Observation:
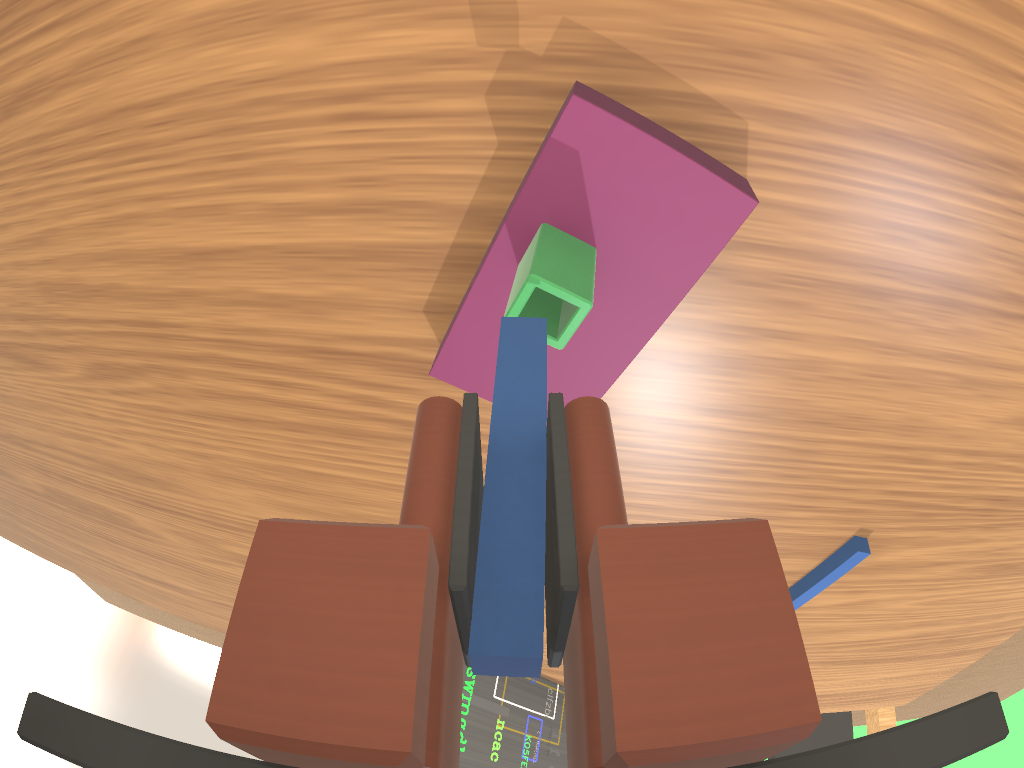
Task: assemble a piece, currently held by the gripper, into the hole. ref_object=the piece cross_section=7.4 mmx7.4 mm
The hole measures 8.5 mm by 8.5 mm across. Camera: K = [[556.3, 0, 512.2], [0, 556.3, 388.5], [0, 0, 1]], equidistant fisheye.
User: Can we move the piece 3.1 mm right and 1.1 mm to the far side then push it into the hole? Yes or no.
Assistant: No. Tilt the piece's tail end 6 deg left, pivoting on its tip. Twist it 24 deg clockwise, as seen from its tail end. Then make that move, and guide it straight in.
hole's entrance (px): [546, 314]
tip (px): [523, 335]
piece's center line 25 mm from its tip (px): [517, 451]
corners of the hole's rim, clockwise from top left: [535, 287], [578, 308], [556, 340], [515, 321]
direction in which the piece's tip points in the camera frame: [0.05, -0.69, 0.72]
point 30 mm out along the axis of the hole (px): [523, 440]
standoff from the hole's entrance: 8.5 mm
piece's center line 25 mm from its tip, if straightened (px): [498, 449]
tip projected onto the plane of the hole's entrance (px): [530, 306]
